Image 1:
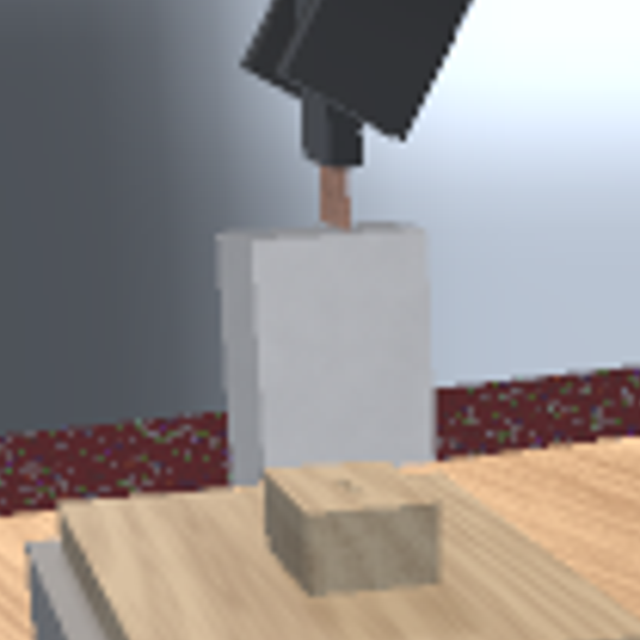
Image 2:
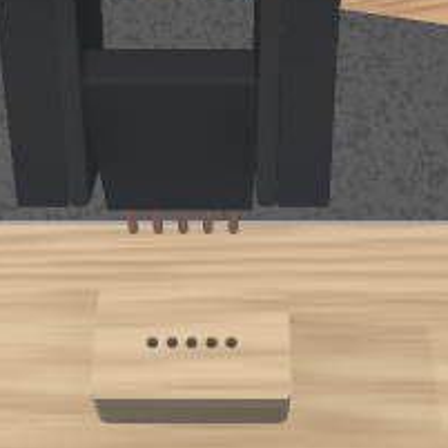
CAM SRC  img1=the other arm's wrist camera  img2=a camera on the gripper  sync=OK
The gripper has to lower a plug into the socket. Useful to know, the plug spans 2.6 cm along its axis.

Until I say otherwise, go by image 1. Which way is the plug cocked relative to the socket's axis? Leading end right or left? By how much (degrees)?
right, 0.3°
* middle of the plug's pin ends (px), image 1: (335, 225)
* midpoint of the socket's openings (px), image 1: (347, 485)
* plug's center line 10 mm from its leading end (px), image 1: (331, 130)
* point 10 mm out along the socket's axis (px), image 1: (343, 397)
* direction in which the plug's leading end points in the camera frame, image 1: [0.02, 0.95, 0.30]
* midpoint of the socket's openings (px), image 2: (192, 342)
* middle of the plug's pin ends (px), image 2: (183, 229)
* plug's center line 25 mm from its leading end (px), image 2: (170, 72)
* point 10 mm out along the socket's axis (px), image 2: (189, 308)
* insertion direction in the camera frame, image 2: [0.00, 0.58, 0.82]
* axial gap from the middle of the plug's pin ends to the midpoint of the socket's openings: 28.9 mm
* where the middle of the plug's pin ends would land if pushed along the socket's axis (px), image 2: (192, 342)
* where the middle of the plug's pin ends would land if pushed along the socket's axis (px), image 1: (347, 485)
